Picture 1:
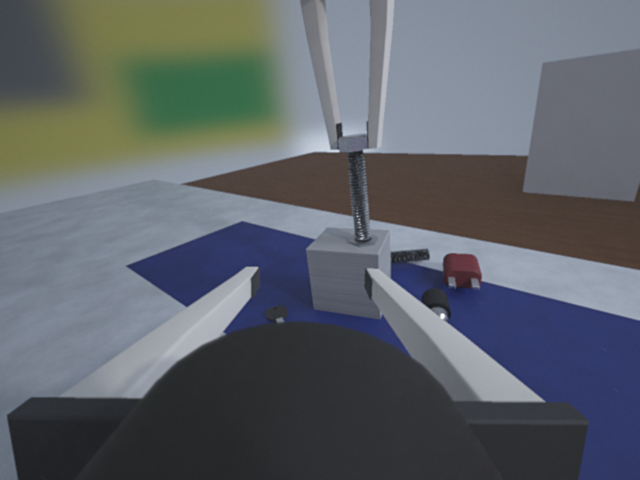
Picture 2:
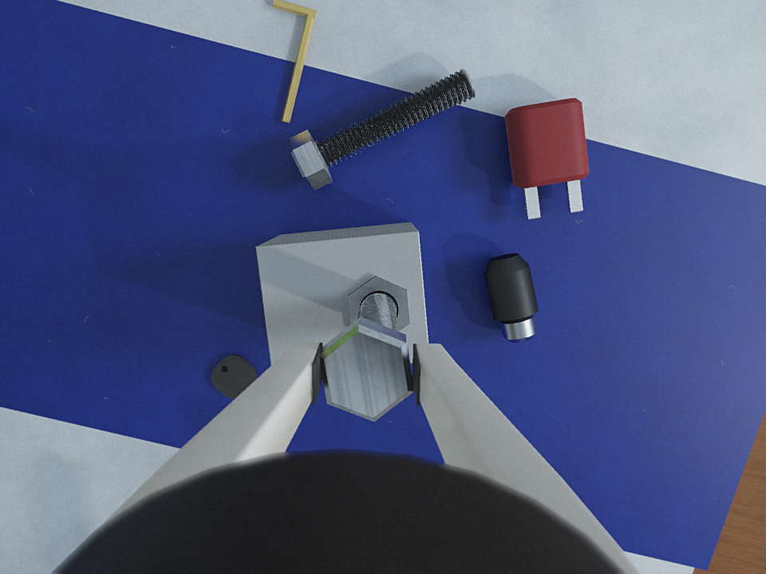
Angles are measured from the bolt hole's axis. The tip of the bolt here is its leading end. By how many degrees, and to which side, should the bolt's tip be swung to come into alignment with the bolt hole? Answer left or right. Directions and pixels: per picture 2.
2 degrees, left
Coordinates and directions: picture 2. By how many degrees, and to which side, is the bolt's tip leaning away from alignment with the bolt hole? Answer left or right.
2 degrees, right
